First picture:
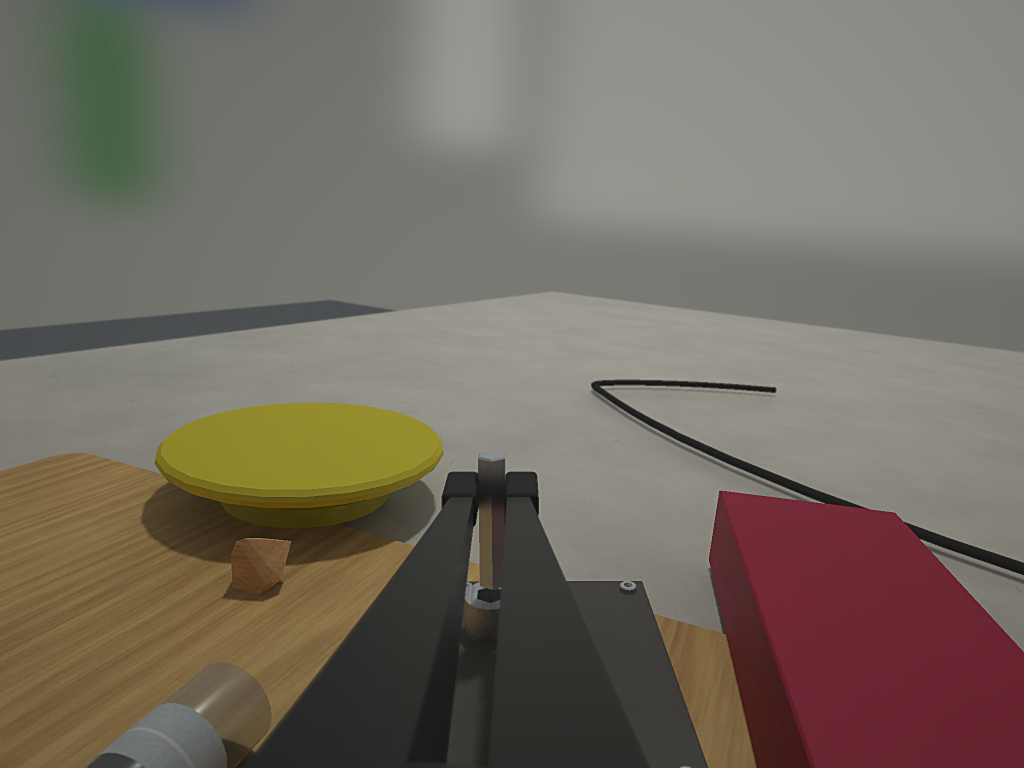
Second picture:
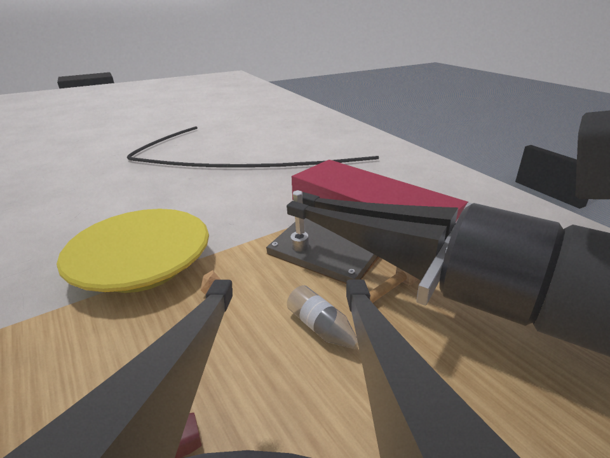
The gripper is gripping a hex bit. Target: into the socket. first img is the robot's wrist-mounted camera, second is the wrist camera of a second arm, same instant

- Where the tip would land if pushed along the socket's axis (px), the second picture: [300, 236]
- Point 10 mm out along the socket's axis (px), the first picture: [490, 561]
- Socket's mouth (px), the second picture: [299, 236]
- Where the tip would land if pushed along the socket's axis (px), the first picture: [493, 596]
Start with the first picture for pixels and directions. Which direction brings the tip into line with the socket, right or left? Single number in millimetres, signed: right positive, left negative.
-0.7
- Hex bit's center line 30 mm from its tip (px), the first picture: [492, 481]
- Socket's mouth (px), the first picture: [490, 594]
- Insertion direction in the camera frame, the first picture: [0.00, 0.97, 0.24]
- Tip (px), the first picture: [493, 583]
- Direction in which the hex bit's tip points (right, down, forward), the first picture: [0.00, 0.97, 0.24]
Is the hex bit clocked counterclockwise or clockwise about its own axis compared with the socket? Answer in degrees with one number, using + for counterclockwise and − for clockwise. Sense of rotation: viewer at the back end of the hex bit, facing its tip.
0
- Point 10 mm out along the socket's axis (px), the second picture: [298, 226]
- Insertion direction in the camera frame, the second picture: [0.06, 0.82, 0.57]
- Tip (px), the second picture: [300, 232]
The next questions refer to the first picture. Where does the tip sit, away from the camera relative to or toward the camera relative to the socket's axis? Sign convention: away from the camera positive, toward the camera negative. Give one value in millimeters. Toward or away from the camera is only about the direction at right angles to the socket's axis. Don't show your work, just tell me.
-1.1
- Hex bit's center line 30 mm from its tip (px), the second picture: [298, 200]
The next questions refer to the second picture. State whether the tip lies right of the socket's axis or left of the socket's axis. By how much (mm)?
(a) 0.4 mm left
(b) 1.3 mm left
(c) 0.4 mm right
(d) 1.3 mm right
d
